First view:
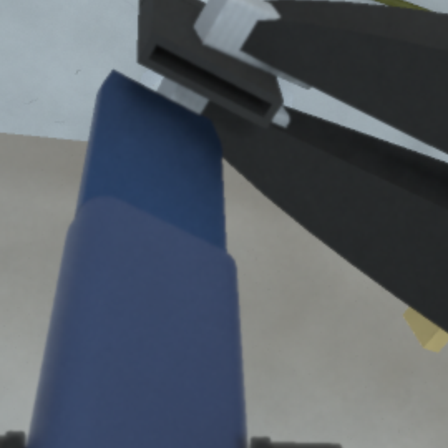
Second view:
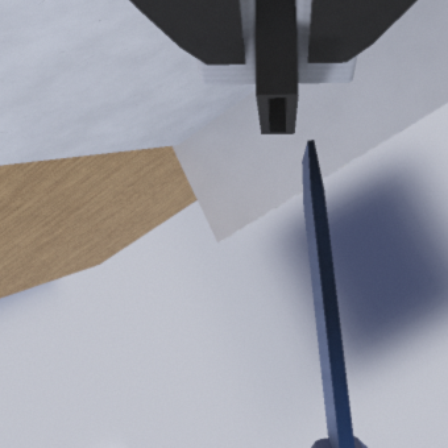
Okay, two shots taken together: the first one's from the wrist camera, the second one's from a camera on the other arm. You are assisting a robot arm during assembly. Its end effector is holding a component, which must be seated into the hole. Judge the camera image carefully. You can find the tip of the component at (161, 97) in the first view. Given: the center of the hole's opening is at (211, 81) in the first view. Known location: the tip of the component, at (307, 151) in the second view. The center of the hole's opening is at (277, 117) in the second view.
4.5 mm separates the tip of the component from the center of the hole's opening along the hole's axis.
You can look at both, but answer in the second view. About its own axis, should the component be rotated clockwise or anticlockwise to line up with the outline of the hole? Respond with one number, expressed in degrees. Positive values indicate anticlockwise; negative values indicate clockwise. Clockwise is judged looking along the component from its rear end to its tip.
1
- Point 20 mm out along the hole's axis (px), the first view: (217, 128)
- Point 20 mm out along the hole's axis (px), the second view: (279, 244)
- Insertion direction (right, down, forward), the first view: [0.03, -0.55, 0.84]
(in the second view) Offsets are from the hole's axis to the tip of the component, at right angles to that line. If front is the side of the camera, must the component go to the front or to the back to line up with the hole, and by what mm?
To the front, 7.4 mm.
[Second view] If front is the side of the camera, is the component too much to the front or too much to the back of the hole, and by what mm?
Too much to the back, 7.4 mm.
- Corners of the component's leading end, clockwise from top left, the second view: (307, 140), (314, 139), (307, 161), (301, 161)
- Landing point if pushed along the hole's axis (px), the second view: (306, 126)
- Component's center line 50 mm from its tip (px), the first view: (151, 267)
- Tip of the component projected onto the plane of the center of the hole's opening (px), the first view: (161, 87)
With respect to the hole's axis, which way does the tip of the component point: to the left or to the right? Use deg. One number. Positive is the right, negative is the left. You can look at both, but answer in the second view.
-4
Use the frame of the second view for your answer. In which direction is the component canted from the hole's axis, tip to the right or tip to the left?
Left
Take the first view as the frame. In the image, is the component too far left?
Yes
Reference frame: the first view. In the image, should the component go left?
No
